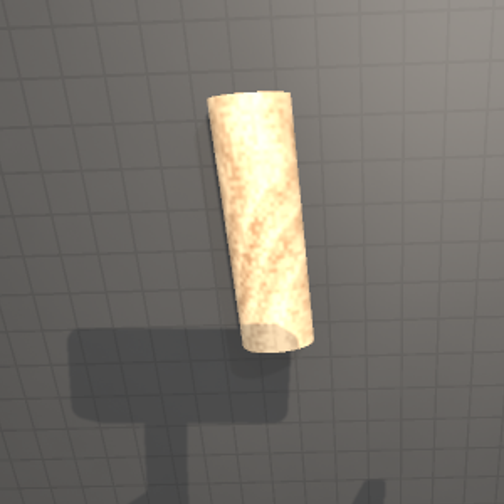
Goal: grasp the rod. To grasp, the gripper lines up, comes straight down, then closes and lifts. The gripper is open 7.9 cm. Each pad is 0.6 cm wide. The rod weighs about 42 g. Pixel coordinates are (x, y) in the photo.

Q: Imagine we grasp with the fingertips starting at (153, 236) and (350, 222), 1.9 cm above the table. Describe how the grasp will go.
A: It's held firmly, and lifts cleanly.
